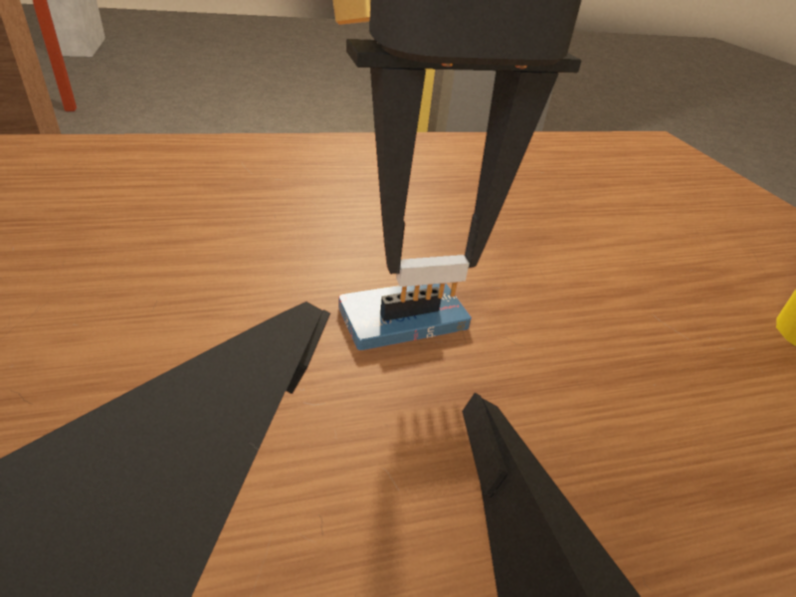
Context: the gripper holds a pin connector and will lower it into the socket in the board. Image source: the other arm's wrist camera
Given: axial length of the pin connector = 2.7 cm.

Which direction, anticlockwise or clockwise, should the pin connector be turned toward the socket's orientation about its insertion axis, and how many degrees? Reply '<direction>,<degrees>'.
anticlockwise,6
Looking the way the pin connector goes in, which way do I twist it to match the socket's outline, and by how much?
Counterclockwise, 6°
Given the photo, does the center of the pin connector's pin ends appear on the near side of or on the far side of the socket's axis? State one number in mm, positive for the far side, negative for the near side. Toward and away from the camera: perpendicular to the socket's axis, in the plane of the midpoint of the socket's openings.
-18.2
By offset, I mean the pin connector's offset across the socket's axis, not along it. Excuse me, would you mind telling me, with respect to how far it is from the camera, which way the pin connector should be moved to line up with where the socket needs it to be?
Farther from the camera
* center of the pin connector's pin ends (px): [427, 297]
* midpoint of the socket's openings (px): [412, 294]
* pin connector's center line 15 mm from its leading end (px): [431, 278]
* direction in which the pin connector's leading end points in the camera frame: [-0.09, 0.79, 0.61]
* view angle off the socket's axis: 53 deg
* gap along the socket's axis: 13.2 mm
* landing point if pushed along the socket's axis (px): [425, 314]
